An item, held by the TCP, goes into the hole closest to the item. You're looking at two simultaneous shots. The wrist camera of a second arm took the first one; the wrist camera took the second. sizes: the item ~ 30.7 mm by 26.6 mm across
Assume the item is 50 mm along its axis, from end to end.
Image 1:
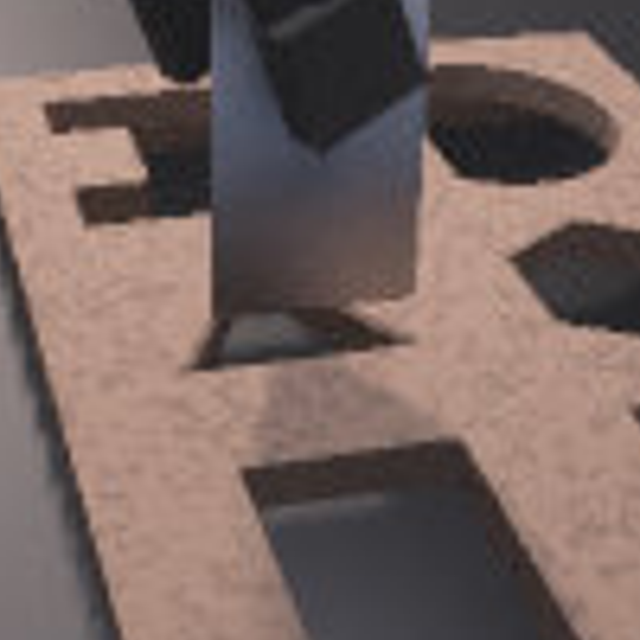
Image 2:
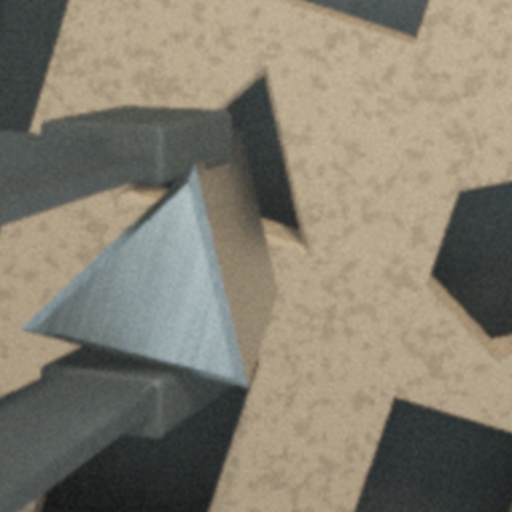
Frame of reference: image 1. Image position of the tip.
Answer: x=296, y=289
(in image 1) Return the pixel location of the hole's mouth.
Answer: x=283, y=319
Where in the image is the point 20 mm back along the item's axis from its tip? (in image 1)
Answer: x=299, y=160
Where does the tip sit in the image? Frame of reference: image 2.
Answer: x=210, y=218
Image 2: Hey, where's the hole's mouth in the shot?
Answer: x=231, y=172
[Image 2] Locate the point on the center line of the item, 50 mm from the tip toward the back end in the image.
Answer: x=153, y=296
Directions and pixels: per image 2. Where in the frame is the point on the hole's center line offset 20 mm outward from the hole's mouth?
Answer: x=207, y=208
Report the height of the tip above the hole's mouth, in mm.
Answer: 9.1 mm
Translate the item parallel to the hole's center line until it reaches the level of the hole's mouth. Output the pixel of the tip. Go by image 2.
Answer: x=221, y=201
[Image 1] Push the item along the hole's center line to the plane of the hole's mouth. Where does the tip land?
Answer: x=293, y=340
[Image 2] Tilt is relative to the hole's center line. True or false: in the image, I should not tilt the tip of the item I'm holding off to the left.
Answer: True
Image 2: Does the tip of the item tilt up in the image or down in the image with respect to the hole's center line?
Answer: down
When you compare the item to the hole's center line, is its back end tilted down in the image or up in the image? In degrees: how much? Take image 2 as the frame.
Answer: up, 8°
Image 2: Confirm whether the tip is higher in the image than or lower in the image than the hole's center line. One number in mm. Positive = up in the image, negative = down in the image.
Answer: -5.6
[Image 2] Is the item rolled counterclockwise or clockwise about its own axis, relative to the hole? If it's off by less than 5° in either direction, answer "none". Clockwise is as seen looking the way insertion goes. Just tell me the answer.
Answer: none
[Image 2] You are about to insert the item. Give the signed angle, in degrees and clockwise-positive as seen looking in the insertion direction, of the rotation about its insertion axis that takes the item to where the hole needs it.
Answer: +2°
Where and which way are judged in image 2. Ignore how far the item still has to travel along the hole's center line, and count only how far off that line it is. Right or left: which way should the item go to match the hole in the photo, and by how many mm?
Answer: Right, 2.1 mm
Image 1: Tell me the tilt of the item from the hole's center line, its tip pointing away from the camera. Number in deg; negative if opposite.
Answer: -9
